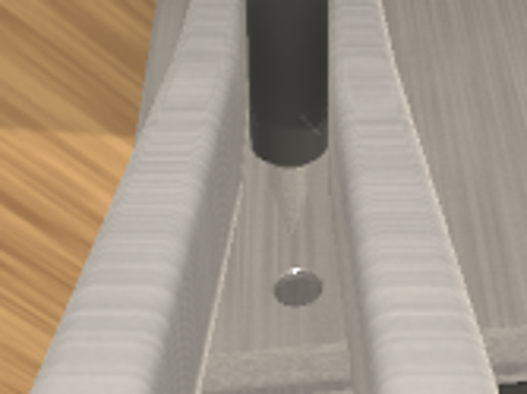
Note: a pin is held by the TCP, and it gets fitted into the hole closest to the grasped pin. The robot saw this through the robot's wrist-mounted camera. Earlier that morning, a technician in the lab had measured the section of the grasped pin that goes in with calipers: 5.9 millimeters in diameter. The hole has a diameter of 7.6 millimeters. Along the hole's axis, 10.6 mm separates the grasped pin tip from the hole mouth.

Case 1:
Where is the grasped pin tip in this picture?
(290, 231)

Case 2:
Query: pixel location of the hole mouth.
(297, 287)

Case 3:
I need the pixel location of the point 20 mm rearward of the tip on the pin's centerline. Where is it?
(289, 124)

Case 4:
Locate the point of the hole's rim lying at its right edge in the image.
(322, 283)

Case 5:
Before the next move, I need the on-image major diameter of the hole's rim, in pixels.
49

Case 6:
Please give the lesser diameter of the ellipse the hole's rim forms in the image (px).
35

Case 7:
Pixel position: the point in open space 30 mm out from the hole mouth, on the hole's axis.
(274, 135)

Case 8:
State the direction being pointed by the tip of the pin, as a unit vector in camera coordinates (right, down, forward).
[-0.02, 0.83, 0.56]

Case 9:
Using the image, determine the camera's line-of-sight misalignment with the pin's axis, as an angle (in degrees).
49

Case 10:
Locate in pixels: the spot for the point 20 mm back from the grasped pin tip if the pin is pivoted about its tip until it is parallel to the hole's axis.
(274, 126)

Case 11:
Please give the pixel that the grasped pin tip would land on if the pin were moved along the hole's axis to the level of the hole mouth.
(298, 281)

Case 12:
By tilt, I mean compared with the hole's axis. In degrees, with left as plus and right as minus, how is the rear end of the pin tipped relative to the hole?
-6°

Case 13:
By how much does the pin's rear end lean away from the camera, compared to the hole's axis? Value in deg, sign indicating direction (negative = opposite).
0

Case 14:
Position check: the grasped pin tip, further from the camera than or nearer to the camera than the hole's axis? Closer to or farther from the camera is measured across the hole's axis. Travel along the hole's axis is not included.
Further

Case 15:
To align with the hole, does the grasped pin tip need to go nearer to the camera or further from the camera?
Nearer
